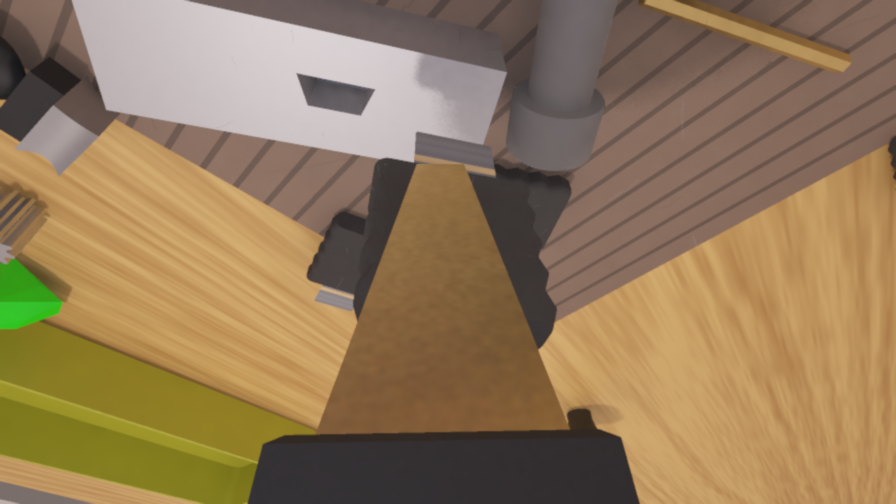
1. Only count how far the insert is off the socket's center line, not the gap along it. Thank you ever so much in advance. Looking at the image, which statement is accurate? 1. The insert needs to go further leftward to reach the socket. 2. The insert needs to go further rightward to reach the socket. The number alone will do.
1
